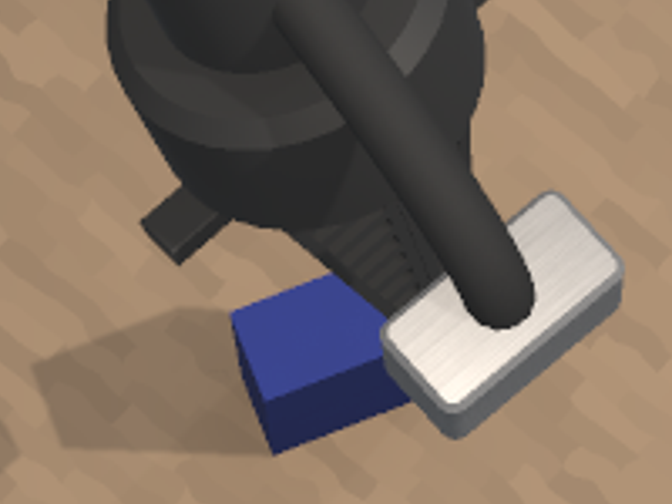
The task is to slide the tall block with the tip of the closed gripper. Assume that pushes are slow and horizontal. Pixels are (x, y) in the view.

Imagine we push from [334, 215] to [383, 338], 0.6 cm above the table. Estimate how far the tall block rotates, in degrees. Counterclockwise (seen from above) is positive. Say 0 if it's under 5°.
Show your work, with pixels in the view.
In the view, it goes mostly down.
The center of mass is at [327, 359]. Projected to the push's height, it's at [327, 386].
The push's line passes right of the center of mass.
Pushing down, right of the center of mass, turns it clockwise.
Answer: -20
